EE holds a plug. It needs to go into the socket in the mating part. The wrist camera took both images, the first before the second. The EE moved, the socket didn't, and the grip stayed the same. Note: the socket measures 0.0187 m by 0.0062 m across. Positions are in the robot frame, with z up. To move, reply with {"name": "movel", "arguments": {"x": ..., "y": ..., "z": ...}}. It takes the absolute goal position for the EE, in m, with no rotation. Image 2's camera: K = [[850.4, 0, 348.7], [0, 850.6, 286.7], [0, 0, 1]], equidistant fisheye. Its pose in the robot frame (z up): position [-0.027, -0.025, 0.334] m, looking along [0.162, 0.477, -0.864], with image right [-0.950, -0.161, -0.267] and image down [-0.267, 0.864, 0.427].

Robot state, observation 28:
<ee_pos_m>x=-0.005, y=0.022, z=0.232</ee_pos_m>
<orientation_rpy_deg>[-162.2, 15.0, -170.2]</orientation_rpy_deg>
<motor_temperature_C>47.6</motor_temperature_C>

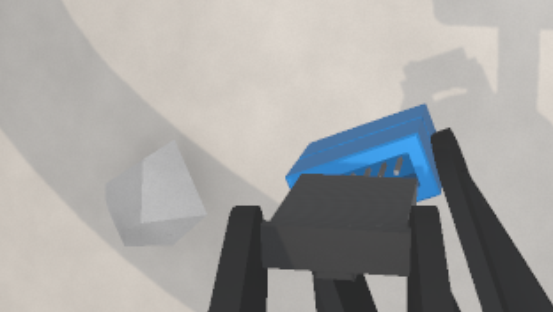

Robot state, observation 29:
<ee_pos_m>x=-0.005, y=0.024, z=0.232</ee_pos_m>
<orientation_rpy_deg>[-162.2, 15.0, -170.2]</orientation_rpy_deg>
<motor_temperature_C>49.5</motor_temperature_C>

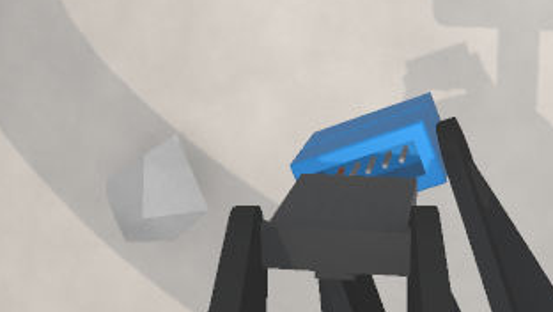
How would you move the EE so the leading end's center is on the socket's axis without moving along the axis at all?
{"name": "movel", "arguments": {"x": -0.005, "y": 0.024, "z": 0.232}}
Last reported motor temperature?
49.5 C
